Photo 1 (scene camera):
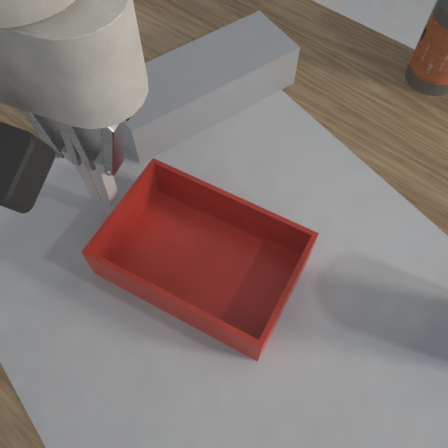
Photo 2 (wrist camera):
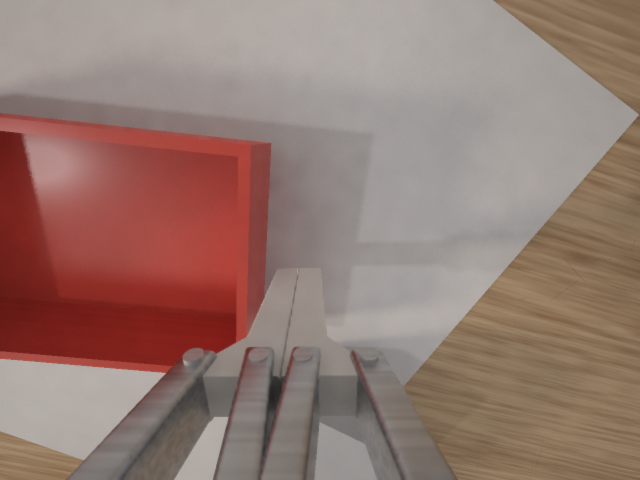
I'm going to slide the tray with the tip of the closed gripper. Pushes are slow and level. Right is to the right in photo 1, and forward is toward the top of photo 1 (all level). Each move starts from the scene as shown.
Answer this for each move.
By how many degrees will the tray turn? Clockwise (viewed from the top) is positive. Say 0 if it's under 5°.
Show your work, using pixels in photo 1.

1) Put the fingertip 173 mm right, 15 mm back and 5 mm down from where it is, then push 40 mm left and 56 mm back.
Center of mass: [202, 257]
Path: [322, 214] to [276, 280]
Looking along the push, its line passes 58 mm left of the center of mass.
Pushing on the left turns it clockwise.
Answer: 24

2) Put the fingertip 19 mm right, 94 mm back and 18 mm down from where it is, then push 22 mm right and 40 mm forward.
Center of mass: [202, 257]
Path: [120, 317] to [153, 267]
Looking along the push, its line passes 30 mm left of the center of mass.
Pushing on the left turns it clockwise.
Answer: 12

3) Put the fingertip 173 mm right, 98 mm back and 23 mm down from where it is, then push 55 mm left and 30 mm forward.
Center of mass: [202, 257]
Path: [329, 324] to [253, 286]
The line of the push goes through the center of mass.
That leaves almost no lever to turn it.
Answer: 0

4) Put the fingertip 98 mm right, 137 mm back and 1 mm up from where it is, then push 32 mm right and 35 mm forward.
Center of mass: [202, 257]
Path: [229, 372] to [275, 319]
Looking along the push, its line passes 76 mm right of the center of mass.
Pushing on the right turns it counterclockwise.
Answer: -16

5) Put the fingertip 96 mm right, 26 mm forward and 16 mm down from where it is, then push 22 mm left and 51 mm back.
Center of mass: [202, 257]
Path: [225, 180] to [197, 232]
Looking along the push, its line passes 13 mm right of the center of mass.
Pushing on the right turns it counterclockwise.
Answer: -10

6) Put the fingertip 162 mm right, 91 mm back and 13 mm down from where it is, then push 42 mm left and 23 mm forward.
Center of mass: [202, 257]
Path: [316, 311] to [257, 282]
Looking along the push, its line passes 1 mm right of the center of mass.
That leaves almost no lever to turn it.
Answer: 0

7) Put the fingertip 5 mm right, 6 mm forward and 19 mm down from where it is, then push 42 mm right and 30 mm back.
Center of mass: [202, 257]
Path: [116, 201] to [164, 234]
The line of the push goes through the center of mass.
That leaves almost no lever to turn it.
Answer: 0
